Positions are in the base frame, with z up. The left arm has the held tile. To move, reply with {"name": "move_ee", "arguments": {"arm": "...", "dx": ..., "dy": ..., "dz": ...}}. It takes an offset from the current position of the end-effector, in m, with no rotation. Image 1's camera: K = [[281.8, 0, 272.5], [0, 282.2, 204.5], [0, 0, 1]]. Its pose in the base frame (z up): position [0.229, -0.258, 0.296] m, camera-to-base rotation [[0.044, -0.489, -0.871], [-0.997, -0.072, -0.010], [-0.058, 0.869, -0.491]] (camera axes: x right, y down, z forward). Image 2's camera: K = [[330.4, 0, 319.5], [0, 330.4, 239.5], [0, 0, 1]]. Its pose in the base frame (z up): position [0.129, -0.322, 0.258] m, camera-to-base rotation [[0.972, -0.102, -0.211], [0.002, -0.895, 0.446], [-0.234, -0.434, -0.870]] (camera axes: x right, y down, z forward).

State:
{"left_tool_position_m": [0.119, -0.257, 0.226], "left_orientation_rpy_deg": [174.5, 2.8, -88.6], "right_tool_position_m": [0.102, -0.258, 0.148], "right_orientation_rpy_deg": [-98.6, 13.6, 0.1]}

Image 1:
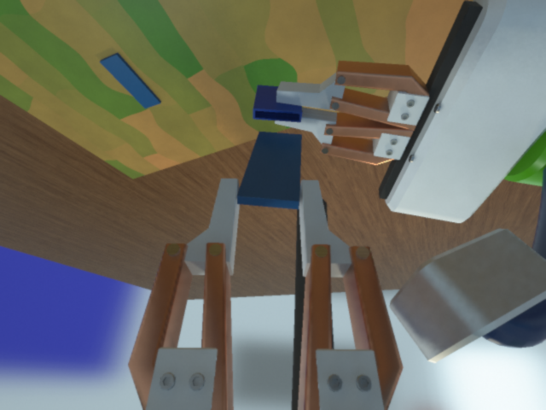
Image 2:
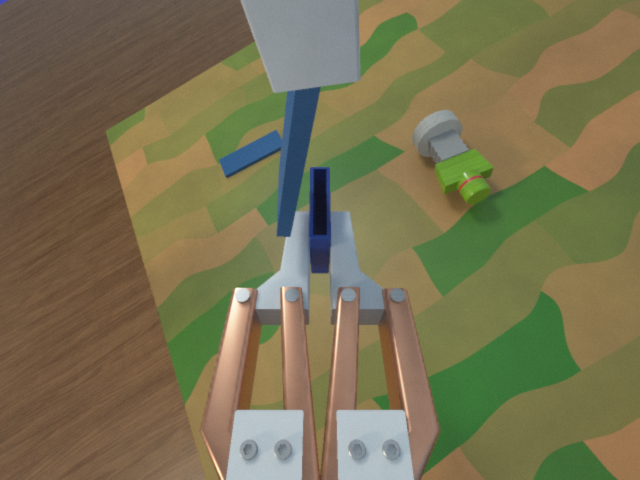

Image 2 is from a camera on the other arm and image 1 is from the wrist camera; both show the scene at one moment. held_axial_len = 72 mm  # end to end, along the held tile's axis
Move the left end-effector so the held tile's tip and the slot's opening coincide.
{"name": "move_ee", "arguments": {"arm": "left", "dx": 0.011, "dy": 0.003, "dz": -0.006}}
